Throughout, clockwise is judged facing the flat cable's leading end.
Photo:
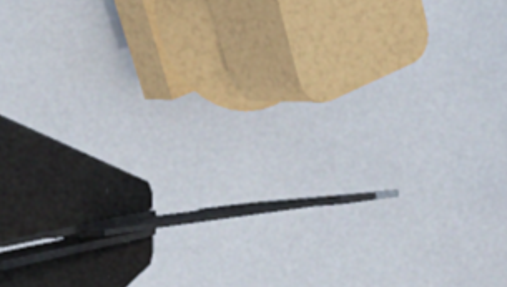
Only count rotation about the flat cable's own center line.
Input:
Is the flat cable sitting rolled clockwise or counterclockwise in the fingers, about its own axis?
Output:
Clockwise

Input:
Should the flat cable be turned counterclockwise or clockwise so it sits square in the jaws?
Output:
Counterclockwise
